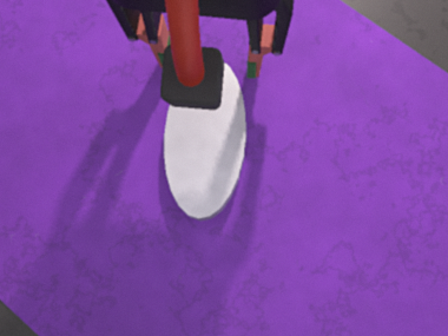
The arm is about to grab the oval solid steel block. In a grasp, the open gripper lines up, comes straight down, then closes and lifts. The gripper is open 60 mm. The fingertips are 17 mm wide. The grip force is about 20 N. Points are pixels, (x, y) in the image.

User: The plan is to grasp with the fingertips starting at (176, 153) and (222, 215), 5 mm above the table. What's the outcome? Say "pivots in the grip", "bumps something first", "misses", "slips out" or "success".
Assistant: bumps something first
